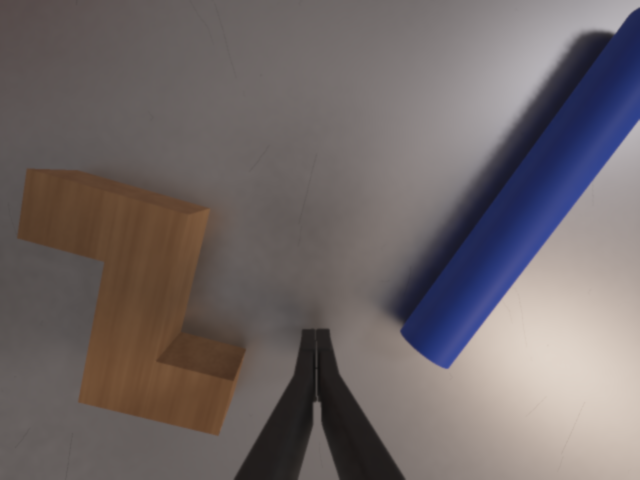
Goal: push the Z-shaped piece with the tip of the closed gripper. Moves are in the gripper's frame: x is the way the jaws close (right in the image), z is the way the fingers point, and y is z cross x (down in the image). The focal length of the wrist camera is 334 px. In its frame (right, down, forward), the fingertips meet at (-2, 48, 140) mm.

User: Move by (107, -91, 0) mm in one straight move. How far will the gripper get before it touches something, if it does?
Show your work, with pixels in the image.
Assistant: Path of the gripper's tip: (316, 353) to (596, 124)
Height above the table: 10 mm to 10 mm
After 49 mm, a finger hits the plastic rod at (421, 306).
Answer: About 49 mm

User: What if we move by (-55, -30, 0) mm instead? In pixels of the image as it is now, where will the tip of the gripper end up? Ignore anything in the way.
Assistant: (177, 287)

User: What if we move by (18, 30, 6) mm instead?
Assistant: (357, 407)

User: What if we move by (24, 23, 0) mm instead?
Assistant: (372, 401)
